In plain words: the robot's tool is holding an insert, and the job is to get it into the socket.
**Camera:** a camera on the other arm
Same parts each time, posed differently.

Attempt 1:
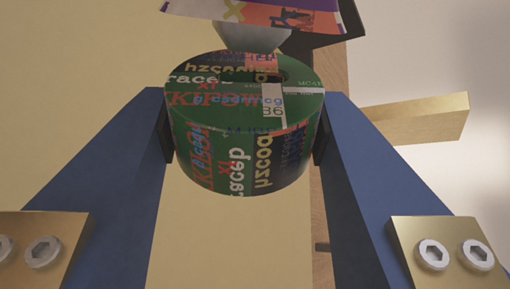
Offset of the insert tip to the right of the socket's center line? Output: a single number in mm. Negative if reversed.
-0.9
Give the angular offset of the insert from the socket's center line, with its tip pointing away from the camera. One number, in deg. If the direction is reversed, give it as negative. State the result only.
-9
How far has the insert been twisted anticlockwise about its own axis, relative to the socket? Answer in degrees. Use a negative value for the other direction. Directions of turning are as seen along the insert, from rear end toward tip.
0
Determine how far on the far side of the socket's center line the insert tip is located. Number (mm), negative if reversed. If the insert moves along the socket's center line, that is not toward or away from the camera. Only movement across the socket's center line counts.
-3.3
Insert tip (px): [249, 50]
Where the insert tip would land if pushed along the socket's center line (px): [248, 80]
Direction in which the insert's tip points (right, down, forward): [-0.12, 0.84, 0.53]

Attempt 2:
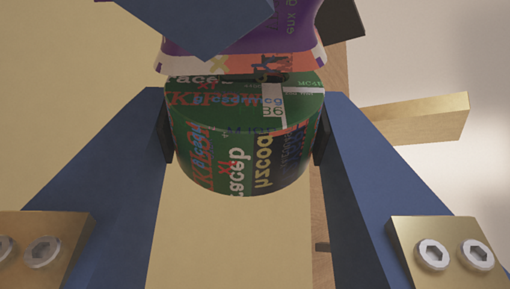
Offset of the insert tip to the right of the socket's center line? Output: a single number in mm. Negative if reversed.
-2.8
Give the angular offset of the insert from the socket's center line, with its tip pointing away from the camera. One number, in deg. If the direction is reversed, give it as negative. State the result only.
4
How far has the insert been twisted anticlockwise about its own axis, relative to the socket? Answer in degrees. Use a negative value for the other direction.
0
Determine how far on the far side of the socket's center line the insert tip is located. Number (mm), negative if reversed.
-1.6
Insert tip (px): [242, 75]
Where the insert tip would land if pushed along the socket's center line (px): [242, 77]
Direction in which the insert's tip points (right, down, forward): [0.03, 0.70, 0.71]

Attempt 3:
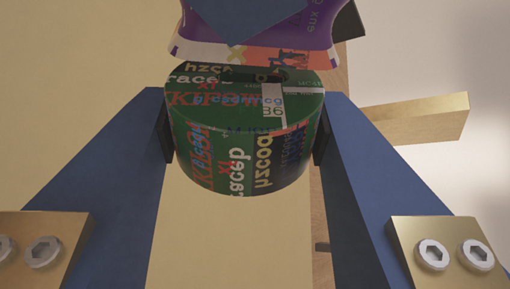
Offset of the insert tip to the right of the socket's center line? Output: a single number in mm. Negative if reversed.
0.0
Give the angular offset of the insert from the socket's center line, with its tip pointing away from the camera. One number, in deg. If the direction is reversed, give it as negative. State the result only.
2
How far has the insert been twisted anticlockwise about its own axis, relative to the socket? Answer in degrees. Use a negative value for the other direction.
0
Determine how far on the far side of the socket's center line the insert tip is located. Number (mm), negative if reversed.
0.0
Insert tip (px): [251, 70]
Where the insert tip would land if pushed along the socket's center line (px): [251, 74]
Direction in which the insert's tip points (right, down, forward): [-0.09, 0.72, 0.69]

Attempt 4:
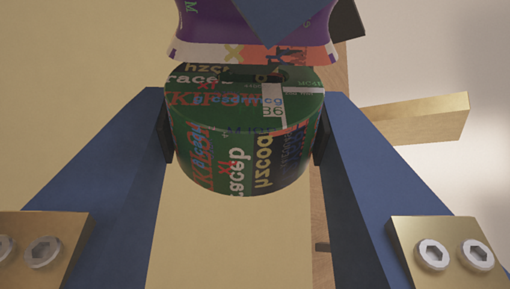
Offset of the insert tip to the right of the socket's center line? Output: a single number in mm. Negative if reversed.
0.0
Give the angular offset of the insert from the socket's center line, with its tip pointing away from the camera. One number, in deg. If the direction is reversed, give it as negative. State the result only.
0
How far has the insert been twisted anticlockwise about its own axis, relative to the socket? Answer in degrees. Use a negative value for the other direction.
0
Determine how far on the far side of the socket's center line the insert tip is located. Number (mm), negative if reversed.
0.0
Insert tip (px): [251, 71]
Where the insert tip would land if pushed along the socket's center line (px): [251, 74]
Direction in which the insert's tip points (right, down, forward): [-0.04, 0.74, 0.67]

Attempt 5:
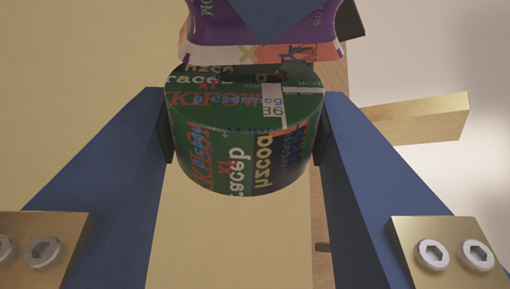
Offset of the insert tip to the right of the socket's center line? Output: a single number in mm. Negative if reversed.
1.6
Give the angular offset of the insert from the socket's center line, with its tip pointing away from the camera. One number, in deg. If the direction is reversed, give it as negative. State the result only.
0
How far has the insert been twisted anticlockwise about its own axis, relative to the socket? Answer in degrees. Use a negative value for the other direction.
8
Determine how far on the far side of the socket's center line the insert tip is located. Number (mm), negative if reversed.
1.8
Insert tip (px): [256, 70]
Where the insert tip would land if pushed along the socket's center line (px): [256, 72]
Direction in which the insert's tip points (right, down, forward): [-0.04, 0.74, 0.67]
